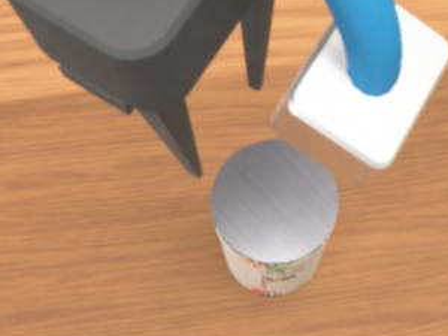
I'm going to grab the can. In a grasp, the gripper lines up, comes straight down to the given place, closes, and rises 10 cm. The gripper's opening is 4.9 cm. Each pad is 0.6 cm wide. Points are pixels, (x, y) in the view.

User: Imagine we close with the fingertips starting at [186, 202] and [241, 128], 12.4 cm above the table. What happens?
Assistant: The fingers miss it, and close on air.
